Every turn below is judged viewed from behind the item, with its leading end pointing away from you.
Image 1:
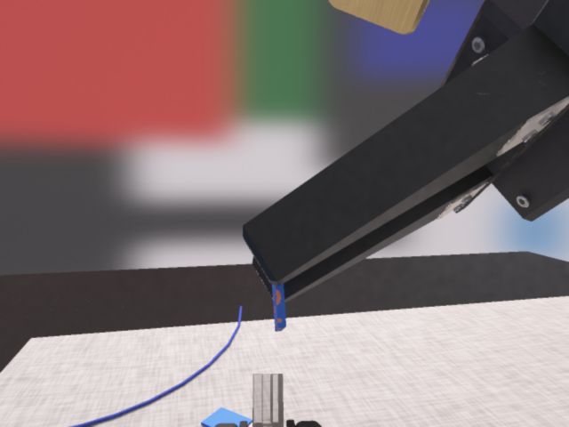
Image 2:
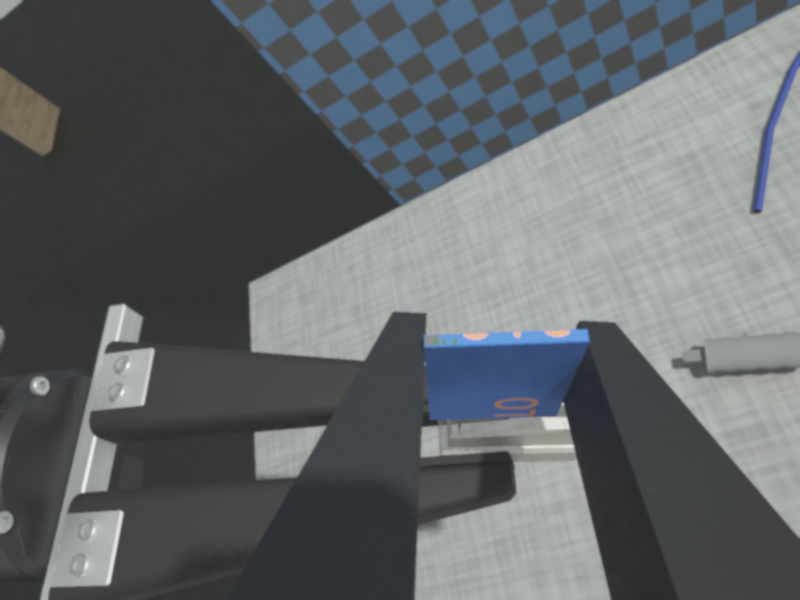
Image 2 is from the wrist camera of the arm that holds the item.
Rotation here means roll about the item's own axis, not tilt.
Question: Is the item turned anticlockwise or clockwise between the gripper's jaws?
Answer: anticlockwise
